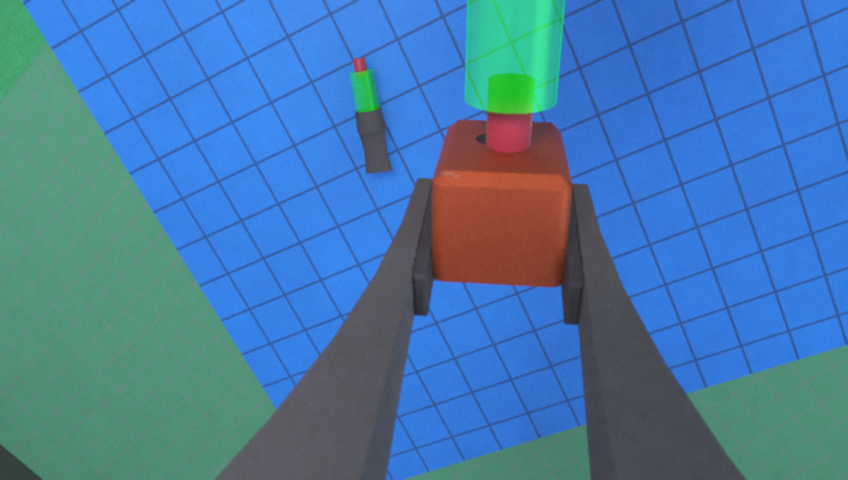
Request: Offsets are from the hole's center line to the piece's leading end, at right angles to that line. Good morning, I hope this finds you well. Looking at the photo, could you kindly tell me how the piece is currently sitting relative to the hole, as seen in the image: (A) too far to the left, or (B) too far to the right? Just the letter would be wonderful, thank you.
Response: B
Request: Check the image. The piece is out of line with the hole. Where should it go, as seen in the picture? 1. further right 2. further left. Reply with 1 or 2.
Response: 2
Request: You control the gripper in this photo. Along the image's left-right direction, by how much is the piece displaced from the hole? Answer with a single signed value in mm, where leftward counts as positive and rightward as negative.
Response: -1 mm
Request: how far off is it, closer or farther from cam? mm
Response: closer, 4 mm
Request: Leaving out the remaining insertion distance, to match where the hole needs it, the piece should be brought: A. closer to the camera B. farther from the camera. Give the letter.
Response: B
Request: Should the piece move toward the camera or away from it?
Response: away
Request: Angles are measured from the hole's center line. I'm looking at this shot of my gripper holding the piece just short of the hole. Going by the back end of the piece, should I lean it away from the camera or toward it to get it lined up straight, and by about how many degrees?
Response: Away from the camera, 2°
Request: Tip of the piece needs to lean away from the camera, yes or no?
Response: No
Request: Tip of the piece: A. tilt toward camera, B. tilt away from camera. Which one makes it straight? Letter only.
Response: A
